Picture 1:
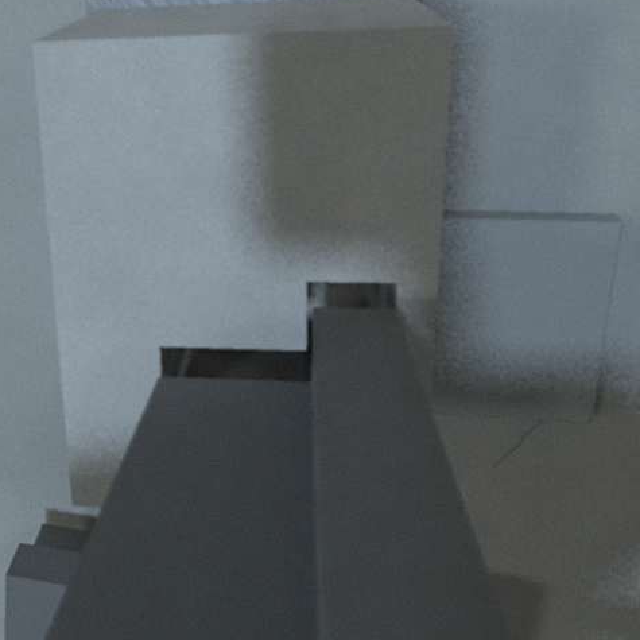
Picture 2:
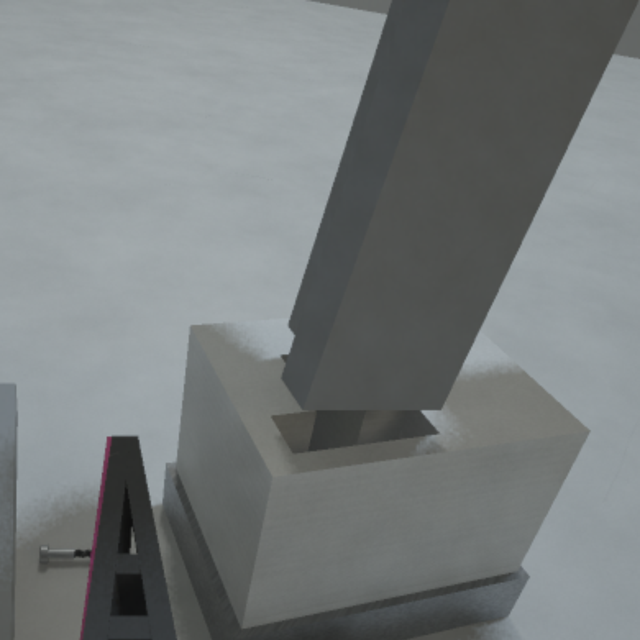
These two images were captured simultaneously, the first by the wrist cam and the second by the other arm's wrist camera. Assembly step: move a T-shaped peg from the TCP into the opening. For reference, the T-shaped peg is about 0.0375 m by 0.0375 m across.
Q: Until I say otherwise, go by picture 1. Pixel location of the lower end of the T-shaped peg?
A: [273, 416]

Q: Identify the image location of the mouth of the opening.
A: [274, 386]

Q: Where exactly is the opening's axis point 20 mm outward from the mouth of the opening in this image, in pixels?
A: [271, 449]

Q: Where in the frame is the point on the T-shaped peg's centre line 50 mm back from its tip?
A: [259, 590]

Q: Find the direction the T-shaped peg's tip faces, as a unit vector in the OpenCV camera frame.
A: [0.21, -0.20, 0.96]

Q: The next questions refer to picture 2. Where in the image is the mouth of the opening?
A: [333, 394]

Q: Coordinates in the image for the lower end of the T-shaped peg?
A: [338, 365]

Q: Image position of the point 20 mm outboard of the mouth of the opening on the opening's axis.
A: [350, 327]

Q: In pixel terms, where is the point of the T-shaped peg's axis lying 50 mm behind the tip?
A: [413, 166]

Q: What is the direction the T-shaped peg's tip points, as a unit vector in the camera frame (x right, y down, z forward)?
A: [-0.23, 0.81, 0.54]

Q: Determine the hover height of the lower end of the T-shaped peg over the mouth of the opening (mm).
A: 9 mm

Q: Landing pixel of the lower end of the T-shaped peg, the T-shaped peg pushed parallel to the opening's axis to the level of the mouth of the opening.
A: [331, 395]

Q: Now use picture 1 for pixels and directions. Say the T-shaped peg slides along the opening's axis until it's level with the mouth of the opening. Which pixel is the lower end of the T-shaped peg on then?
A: [274, 389]

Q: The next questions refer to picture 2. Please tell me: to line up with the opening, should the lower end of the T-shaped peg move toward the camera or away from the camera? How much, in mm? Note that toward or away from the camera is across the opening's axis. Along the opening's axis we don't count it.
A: 0 mm

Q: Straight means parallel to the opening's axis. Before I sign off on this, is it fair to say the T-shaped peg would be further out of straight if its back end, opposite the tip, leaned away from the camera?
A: Yes

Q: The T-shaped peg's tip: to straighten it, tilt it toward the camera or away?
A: Away, by 4.8°.

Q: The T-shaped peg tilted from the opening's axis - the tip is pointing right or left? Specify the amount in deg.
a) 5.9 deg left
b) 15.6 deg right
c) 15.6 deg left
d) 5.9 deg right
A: a

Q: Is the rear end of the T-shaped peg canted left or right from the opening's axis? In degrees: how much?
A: Right, 5.9 deg

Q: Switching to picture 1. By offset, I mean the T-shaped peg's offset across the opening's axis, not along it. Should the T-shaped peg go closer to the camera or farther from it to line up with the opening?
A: Closer

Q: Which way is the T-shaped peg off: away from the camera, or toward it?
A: away
